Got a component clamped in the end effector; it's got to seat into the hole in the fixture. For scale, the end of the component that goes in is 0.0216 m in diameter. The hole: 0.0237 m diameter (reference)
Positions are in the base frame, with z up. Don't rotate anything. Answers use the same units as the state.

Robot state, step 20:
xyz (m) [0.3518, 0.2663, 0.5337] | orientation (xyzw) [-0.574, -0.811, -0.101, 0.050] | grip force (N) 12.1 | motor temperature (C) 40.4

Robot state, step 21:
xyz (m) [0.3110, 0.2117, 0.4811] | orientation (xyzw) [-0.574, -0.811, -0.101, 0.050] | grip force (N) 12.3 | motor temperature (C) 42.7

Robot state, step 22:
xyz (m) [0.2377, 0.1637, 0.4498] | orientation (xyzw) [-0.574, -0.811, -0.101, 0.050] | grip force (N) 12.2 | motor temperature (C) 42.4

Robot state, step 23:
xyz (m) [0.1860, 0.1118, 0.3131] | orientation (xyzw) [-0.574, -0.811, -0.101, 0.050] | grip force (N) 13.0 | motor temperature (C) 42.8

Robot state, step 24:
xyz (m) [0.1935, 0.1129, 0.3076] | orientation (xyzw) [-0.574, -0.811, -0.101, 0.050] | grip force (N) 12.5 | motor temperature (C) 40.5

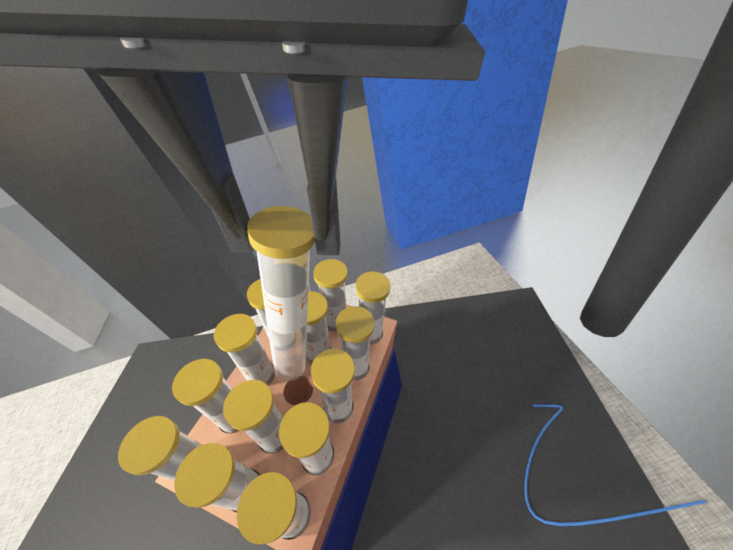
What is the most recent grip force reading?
12.5 N
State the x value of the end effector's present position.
0.1935
